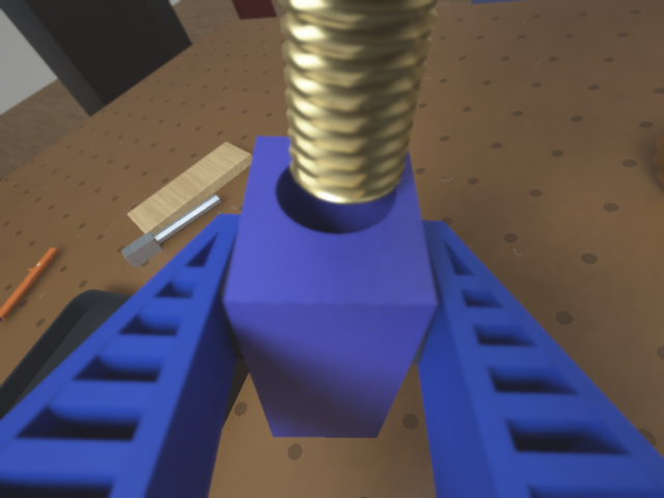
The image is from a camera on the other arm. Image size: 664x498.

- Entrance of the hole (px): [336, 188]
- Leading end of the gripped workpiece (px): [347, 168]
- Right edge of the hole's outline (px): [396, 192]
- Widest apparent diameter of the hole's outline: 121 px
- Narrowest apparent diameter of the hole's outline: 82 px
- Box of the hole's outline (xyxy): [275, 151, 396, 234]
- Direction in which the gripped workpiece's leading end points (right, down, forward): [-0.03, 0.61, 0.79]
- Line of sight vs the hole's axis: 48°
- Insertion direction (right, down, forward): [-0.03, 0.61, 0.79]
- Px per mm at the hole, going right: 5.8
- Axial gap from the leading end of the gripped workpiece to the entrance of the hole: 1.6 mm
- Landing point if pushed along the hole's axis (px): [346, 175]
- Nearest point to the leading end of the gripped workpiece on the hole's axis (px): [336, 181]
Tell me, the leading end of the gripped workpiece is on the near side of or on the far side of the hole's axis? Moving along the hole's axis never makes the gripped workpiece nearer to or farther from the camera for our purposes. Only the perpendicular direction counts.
Far side
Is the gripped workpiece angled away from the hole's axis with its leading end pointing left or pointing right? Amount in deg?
0°
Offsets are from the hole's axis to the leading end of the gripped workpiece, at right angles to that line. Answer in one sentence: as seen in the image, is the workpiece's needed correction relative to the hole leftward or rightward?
Its needed correction is leftward.
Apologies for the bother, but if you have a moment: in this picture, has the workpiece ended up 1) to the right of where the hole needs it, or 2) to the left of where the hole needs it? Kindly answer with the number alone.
1
